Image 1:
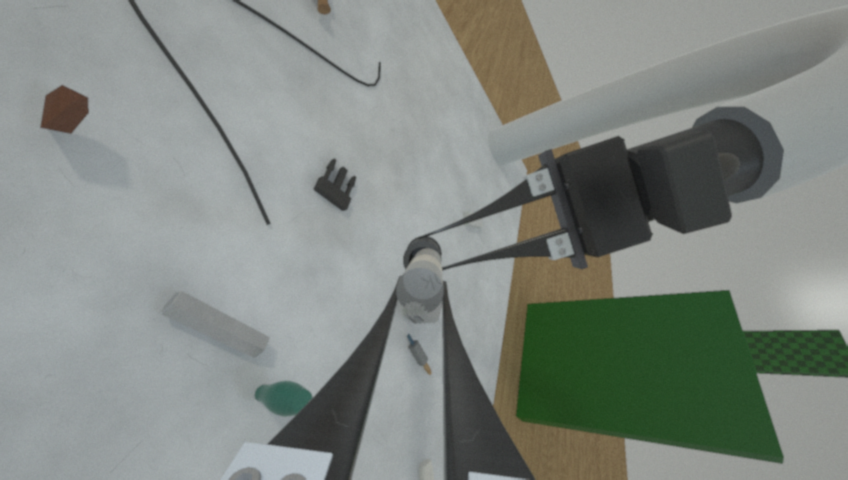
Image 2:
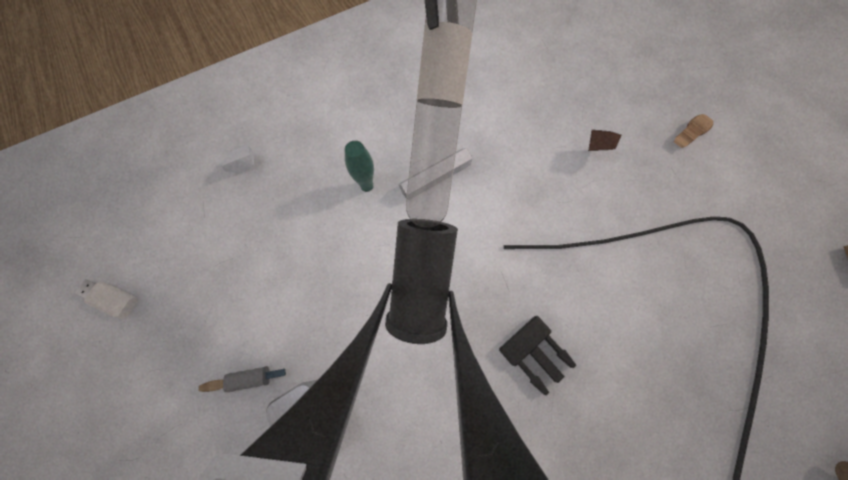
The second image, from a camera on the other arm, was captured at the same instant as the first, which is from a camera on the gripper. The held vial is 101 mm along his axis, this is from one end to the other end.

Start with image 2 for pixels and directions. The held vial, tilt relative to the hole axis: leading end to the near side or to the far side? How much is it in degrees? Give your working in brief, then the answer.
If it were straight, the held vial would be seen about 77° from end-on
It's seen about 78° from end-on
Its back end leans 78 - 77 = 1° to the far side, so its leading end points to the near side
=> near side, 1 deg
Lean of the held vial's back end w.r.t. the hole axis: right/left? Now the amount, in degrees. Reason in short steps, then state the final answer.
Leading end at (424, 226)
50 mm back along its center line: (439, 104)
If it were straight, that would be at (438, 104)
The difference has a component of 1.0 px right
At about 2.52 px/mm, that's 1.0 / 2.52 = 0.4 mm
Its back end leans asin(0.4 / 50) = 0° that way
=> 0 deg
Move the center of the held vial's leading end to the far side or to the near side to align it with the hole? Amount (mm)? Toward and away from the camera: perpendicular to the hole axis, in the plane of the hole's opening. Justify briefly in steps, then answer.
Leading end at (424, 226), hole at (427, 225)
Gap along the axis ≈ 0.2 mm
Pushed straight in, it lands at (424, 227)
Its miss has a component of 1.9 px to the near side
Scale that way ≈ 0.49 px/mm
Offset = 1.9 / 0.49 = 3.9 mm
=> far side, 3.9 mm
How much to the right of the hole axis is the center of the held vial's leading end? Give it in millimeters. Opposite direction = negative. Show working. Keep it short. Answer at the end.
Leading end at (424, 226), hole at (427, 225)
Gap along the axis ≈ 0.2 mm
Pushed straight in, it lands at (424, 227)
Its miss has a component of 3.2 px left
Scale that way ≈ 2.26 px/mm
Offset = 3.2 / 2.26 = 1.4 mm
=> -1.4
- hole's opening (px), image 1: (422, 260)
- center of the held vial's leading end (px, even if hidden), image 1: (427, 260)
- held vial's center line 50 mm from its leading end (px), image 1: (425, 271)
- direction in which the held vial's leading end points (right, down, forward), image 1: [0.05, -0.05, 1.00]
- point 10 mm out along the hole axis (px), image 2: (430, 203)
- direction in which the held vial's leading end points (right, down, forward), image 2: [-0.12, 0.96, 0.25]
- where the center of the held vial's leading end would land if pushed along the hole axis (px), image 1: (427, 260)
